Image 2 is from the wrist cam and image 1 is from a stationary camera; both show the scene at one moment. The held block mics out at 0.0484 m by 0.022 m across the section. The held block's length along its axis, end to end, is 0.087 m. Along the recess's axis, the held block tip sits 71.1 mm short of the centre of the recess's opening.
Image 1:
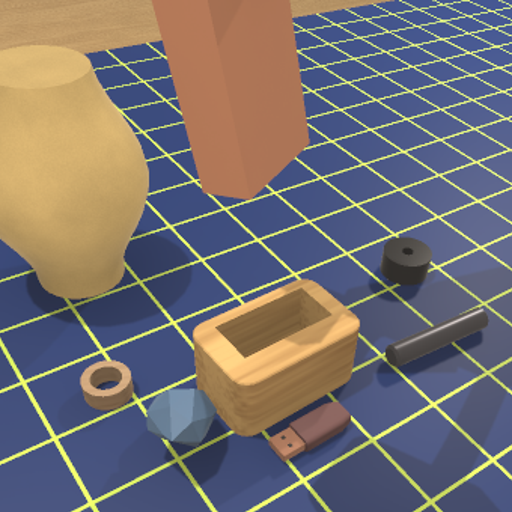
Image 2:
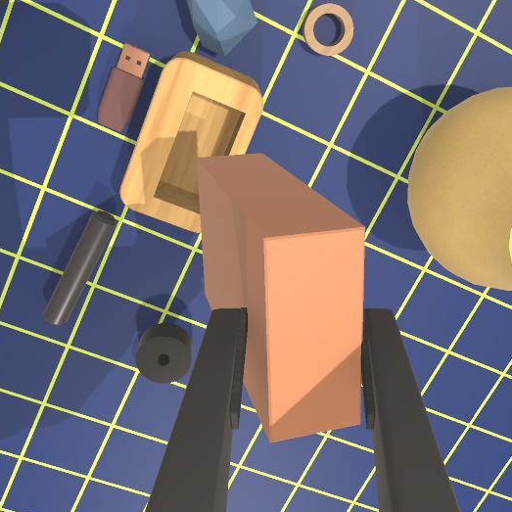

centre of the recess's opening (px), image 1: (274, 320)
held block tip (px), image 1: (258, 168)
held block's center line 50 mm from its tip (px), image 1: (232, 37)
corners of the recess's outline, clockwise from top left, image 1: (214, 327), (301, 287), (332, 314), (245, 358)
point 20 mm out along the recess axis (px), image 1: (276, 287)
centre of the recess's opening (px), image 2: (198, 155)
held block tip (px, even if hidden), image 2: (232, 224)
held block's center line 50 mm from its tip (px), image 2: (271, 277)
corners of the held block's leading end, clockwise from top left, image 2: (197, 158), (260, 154), (264, 285), (206, 292)
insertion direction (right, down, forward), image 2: [-0.11, -0.35, 0.93]
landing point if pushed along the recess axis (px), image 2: (232, 171)
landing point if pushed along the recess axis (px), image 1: (256, 300)

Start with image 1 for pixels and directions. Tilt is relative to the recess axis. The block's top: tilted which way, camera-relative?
Away from the camera.

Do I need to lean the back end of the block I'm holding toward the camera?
Yes.

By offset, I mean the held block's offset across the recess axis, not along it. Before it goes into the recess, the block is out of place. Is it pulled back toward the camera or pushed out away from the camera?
Pushed out

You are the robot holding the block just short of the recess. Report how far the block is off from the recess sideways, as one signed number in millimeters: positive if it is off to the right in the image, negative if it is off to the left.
-8.9 mm

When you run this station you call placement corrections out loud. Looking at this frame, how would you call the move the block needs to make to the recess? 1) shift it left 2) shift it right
2

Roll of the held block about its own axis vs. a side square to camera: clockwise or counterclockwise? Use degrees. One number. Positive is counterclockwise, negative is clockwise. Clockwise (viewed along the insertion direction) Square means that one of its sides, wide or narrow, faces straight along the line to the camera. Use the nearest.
-36

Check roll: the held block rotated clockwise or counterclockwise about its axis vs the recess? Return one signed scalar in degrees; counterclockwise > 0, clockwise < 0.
+24

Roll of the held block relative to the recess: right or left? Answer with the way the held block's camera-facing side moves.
right

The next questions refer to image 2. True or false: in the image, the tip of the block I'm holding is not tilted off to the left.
False

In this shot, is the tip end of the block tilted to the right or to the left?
It's tilted to the left.
